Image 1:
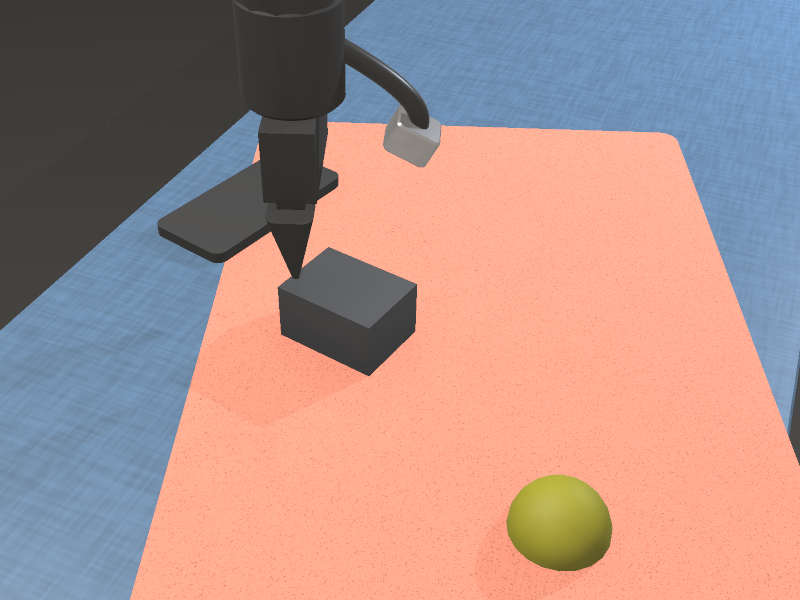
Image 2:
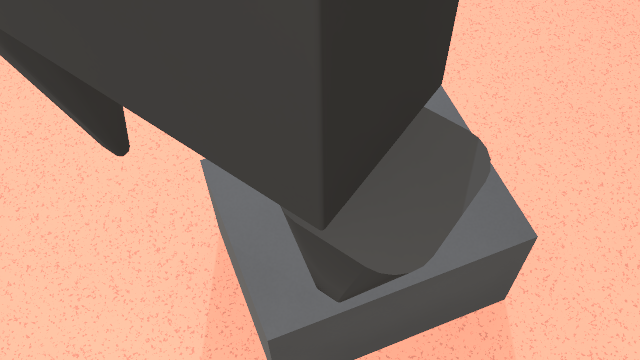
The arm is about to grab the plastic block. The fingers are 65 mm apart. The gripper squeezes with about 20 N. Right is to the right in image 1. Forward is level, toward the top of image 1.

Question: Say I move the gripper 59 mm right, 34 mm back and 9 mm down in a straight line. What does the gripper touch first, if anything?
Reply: Nothing
